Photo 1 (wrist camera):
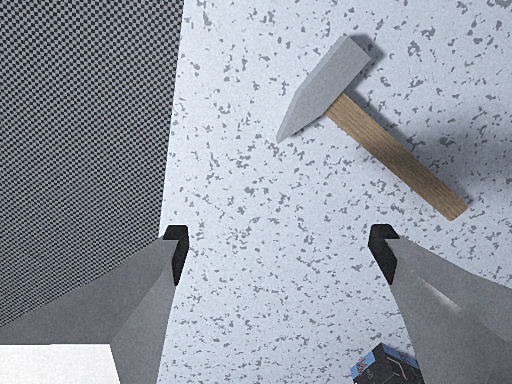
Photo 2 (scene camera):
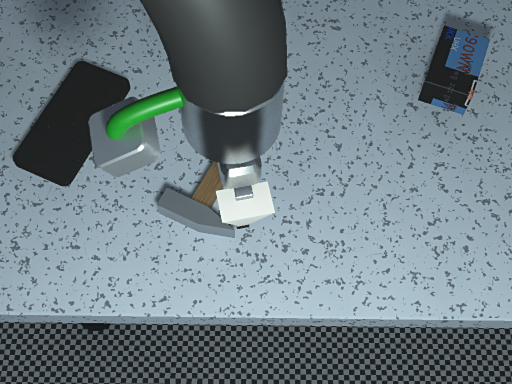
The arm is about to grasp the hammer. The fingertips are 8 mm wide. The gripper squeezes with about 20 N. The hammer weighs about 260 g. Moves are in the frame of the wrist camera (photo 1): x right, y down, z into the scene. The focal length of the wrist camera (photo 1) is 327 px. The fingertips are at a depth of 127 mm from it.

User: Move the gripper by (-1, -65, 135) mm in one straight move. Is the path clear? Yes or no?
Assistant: No

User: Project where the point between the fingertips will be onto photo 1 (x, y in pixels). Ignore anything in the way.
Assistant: (265, 132)
